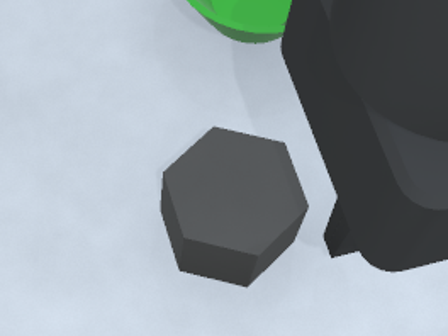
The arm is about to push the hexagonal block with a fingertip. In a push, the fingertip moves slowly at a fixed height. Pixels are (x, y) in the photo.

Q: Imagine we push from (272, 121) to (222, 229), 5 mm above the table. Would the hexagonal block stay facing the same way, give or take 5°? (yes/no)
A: yes
